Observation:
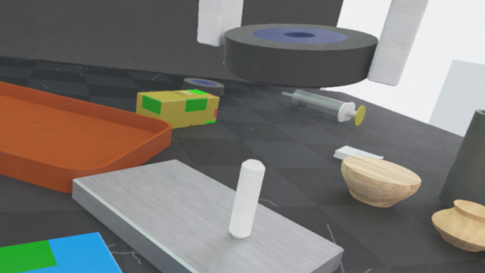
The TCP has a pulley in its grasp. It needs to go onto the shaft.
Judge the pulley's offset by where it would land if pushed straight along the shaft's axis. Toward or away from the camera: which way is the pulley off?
Away from the camera
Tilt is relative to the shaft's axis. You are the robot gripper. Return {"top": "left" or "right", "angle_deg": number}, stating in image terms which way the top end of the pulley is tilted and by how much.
{"top": "left", "angle_deg": 7}
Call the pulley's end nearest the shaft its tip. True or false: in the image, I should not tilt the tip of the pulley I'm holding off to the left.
False
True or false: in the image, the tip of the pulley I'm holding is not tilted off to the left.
True
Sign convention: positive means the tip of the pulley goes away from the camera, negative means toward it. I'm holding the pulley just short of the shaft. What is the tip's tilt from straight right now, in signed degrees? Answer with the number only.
8
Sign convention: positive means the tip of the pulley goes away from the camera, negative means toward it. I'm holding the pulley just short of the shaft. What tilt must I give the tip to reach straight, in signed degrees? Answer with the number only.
-8
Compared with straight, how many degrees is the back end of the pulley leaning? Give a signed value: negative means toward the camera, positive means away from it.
-8°
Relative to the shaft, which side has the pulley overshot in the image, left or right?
Right
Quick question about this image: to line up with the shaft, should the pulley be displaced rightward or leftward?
It should be displaced leftward.
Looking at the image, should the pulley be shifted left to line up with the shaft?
Yes
